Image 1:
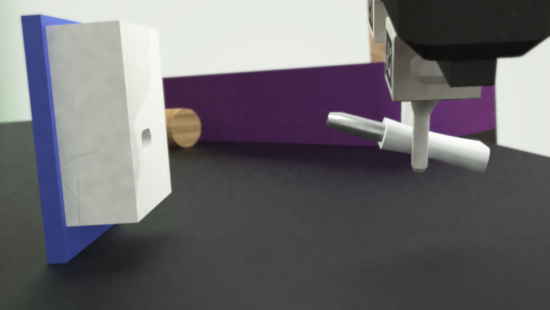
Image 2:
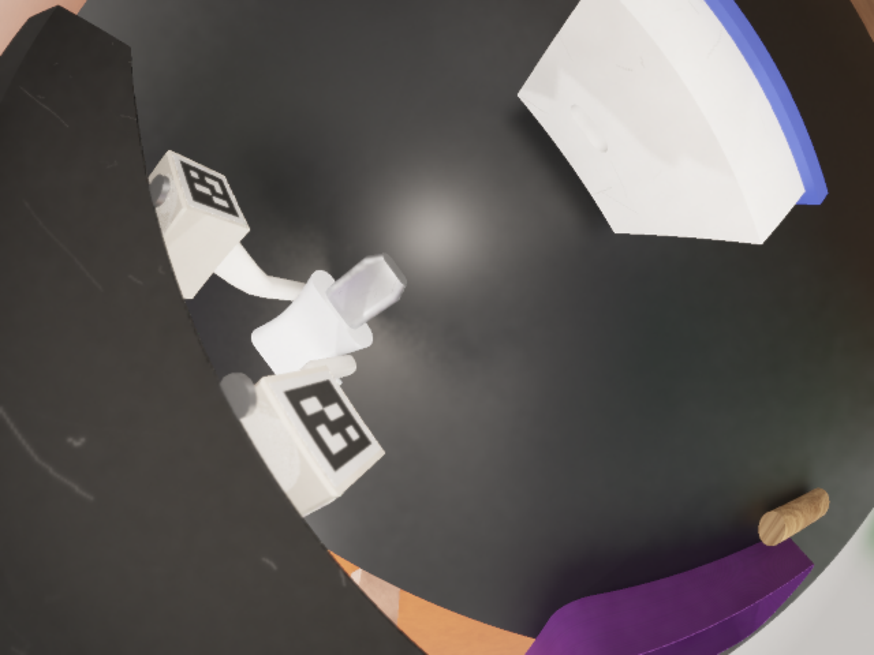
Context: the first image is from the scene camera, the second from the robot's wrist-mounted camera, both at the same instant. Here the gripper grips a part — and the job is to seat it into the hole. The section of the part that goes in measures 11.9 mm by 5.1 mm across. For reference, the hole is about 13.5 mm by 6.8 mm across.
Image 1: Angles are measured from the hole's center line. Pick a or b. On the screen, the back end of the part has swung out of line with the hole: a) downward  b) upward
a

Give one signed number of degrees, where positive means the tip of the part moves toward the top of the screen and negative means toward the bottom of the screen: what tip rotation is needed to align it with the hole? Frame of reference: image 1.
-18

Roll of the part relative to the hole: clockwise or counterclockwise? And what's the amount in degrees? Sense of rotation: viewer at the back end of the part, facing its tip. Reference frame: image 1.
2° counterclockwise

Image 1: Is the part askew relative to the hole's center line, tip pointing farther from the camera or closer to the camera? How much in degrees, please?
1° farther

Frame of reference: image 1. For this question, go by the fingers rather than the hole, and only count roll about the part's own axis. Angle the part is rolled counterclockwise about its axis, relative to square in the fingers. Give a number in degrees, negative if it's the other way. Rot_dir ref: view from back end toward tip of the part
-17

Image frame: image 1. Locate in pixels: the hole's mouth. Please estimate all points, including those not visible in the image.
(146, 140)

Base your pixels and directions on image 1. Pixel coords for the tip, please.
(328, 118)

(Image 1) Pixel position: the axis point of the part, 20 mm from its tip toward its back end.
(392, 135)

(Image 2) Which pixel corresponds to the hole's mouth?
(589, 128)

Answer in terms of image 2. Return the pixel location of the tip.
(395, 269)

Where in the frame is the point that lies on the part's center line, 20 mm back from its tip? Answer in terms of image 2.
(334, 314)

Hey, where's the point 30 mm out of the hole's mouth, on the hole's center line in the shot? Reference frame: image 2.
(491, 196)

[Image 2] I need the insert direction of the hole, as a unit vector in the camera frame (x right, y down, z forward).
[0.79, -0.60, -0.15]

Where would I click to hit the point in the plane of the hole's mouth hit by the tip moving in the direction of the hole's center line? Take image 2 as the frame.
(594, 125)

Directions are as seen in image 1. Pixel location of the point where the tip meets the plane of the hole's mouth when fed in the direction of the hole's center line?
(145, 130)
